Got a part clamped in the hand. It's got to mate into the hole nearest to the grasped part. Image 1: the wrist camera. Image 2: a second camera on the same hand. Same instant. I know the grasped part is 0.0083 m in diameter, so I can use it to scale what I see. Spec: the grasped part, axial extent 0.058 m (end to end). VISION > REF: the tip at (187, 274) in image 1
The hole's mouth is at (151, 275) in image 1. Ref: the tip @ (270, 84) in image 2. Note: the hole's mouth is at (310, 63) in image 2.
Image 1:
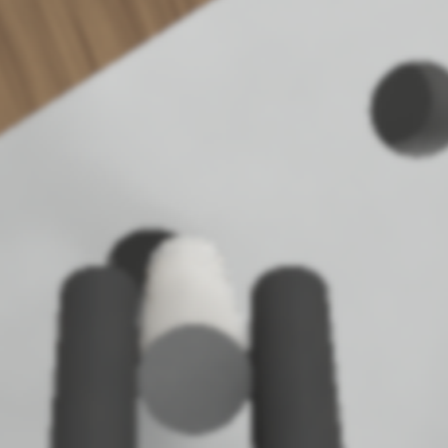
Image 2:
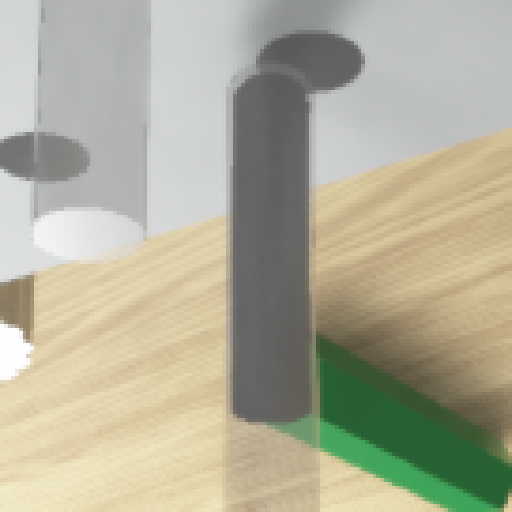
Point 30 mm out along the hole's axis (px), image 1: (147, 320)
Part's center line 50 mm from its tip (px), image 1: (193, 360)
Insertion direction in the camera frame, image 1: [0.00, -0.15, 0.99]
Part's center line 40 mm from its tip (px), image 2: (271, 491)
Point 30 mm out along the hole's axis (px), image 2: (313, 361)
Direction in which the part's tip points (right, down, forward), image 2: [0.00, -0.97, 0.25]
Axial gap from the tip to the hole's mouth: 2.0 mm
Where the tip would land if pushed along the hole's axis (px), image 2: (270, 65)
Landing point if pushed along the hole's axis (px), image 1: (187, 272)

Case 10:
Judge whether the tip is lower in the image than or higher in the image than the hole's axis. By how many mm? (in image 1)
Higher, 0.4 mm

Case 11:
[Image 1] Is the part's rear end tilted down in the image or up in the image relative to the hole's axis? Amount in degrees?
0.0°

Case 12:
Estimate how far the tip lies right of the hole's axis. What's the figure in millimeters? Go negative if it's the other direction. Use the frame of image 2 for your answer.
-3.8

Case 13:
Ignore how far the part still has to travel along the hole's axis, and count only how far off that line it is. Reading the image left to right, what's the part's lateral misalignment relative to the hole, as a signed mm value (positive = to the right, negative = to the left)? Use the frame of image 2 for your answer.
-3.8 mm
